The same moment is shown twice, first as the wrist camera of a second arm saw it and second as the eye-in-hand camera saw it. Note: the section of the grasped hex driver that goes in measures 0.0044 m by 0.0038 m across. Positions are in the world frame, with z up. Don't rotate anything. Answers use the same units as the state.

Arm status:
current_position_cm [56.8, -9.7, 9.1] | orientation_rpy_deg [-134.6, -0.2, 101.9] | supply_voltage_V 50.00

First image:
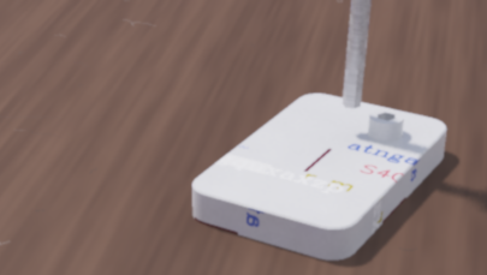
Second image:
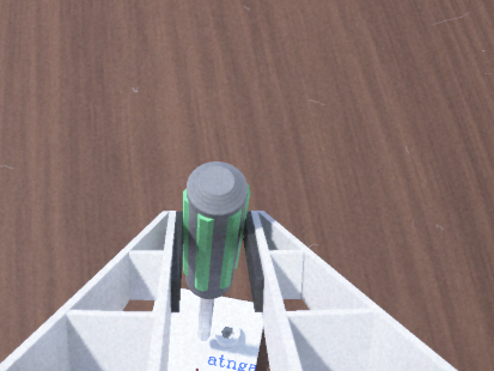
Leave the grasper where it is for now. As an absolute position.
[56.8, -9.7, 9.1]

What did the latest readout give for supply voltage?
50.00 V
